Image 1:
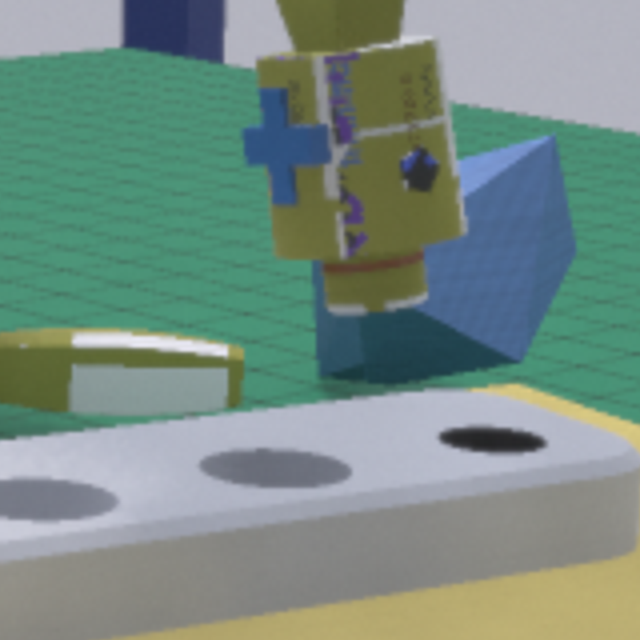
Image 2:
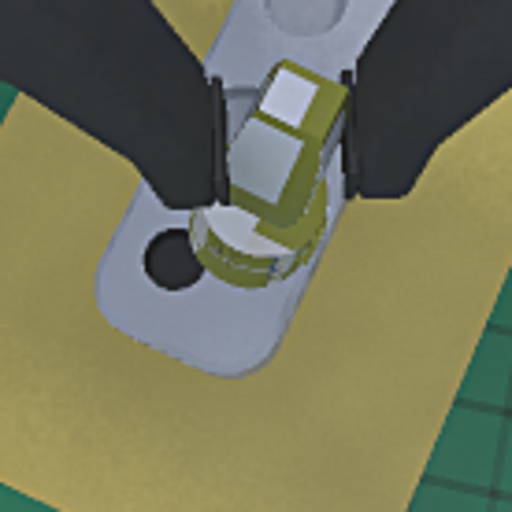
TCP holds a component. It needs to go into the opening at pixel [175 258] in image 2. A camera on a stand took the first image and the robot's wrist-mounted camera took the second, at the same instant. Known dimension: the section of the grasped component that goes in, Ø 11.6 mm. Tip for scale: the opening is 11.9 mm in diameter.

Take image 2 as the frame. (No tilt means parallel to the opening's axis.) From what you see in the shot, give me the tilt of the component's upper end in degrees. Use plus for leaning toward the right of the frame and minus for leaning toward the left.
10°
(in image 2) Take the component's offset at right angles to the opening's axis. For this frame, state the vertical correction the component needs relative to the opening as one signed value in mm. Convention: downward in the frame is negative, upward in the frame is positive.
-1.2 mm
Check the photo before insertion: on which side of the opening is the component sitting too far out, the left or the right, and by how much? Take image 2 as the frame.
The right, 15.0 mm
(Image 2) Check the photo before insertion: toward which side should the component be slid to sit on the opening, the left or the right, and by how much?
The left, 15.0 mm
